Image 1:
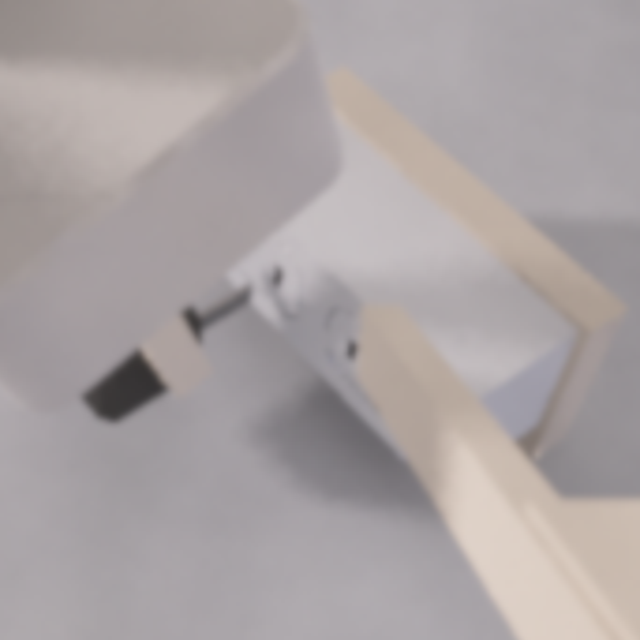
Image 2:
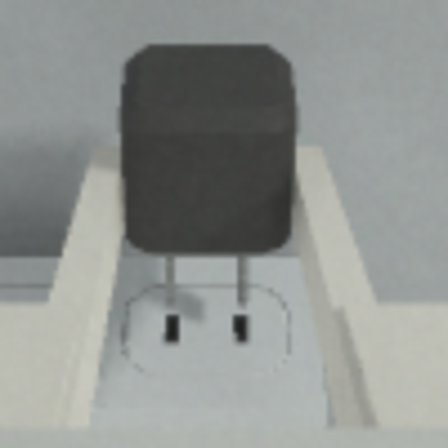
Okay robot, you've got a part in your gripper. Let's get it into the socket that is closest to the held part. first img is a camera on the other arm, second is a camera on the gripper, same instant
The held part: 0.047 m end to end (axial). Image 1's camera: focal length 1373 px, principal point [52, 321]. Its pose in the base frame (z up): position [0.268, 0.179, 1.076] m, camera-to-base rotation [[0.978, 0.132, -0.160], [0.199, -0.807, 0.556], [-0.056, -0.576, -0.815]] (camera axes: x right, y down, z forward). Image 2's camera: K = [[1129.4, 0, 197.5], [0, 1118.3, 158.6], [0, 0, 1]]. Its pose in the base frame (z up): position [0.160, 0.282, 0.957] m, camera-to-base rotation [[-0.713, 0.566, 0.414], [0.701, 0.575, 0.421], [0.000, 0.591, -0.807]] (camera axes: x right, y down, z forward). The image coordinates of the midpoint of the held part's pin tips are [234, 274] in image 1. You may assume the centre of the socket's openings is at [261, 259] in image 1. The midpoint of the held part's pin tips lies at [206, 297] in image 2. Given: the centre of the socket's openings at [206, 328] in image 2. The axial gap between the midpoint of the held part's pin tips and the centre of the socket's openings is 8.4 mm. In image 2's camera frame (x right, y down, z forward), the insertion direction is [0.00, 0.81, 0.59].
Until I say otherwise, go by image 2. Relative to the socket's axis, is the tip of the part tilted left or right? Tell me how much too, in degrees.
0 degrees

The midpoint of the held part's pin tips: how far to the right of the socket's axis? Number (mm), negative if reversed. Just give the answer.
0.0
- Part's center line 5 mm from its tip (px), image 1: [218, 284]
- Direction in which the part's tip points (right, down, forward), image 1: [0.83, -0.48, 0.28]
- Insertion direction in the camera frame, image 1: [0.83, -0.48, 0.28]
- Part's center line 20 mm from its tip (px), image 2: [207, 211]
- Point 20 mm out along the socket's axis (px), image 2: [207, 246]
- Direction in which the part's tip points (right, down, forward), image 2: [0.00, 0.81, 0.59]
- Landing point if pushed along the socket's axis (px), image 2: [206, 330]
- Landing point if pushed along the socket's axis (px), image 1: [261, 258]

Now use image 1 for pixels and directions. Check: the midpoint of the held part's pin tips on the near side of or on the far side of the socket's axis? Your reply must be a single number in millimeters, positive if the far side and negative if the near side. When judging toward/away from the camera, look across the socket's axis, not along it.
-0.5
